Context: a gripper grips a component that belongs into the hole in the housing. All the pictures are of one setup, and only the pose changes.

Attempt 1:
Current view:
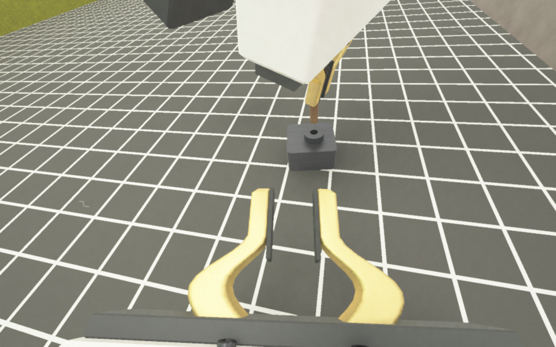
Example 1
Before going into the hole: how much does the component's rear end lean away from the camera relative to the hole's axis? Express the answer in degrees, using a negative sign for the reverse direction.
0
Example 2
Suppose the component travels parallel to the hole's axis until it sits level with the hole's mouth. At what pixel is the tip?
(313,132)
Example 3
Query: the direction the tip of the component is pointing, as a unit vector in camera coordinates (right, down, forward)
[0.10, 0.67, 0.74]

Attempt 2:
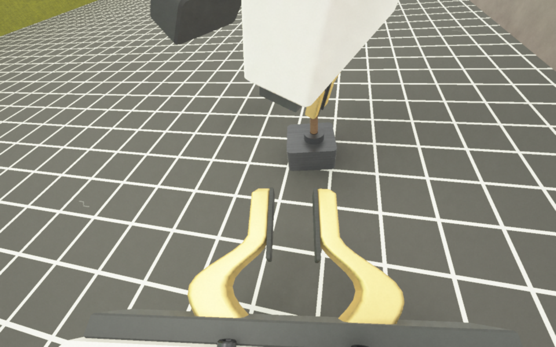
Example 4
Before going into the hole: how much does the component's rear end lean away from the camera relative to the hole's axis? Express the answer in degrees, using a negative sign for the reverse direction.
0
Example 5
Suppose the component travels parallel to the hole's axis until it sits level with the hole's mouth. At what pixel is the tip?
(313,132)
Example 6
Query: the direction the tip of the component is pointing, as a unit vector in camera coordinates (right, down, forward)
[0.11, 0.67, 0.74]

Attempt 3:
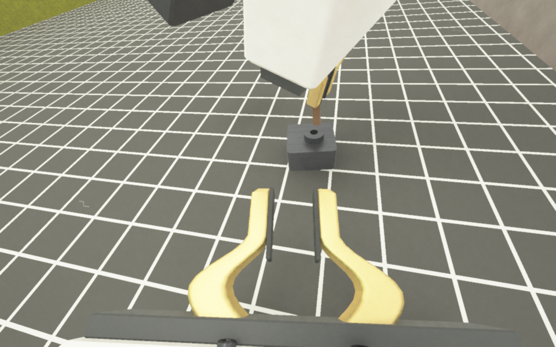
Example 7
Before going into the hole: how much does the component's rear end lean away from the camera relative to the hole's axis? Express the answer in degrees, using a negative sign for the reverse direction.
3
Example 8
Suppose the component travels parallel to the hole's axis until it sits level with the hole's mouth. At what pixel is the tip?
(316,132)
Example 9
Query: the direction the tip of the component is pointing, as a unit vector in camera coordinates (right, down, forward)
[0.16, 0.70, 0.69]

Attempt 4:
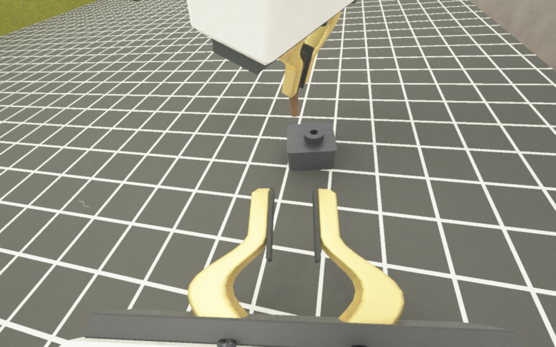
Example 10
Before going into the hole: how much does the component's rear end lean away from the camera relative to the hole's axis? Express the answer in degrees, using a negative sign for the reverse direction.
0
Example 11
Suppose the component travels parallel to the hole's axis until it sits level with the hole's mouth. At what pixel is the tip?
(296,138)
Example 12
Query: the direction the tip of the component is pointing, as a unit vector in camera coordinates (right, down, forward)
[0.11, 0.67, 0.73]

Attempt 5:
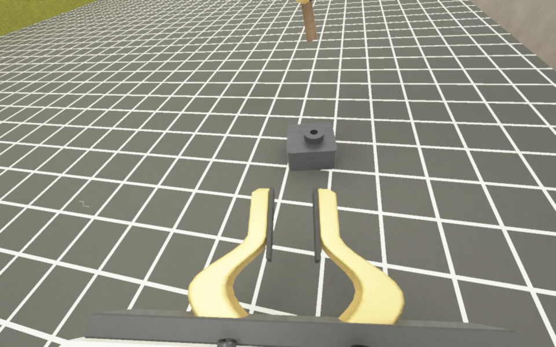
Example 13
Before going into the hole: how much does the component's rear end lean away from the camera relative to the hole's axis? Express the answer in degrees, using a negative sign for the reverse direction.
18
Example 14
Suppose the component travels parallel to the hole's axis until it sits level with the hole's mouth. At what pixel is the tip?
(312,131)
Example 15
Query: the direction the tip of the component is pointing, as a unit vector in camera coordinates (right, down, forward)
[0.22, 0.86, 0.46]

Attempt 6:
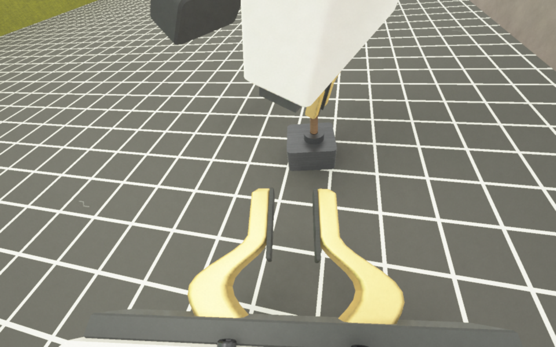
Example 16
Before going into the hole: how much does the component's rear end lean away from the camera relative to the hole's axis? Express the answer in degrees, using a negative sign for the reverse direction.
0
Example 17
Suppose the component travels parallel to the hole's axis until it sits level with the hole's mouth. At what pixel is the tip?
(313,132)
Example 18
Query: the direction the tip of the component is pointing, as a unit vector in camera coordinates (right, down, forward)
[0.10, 0.67, 0.74]
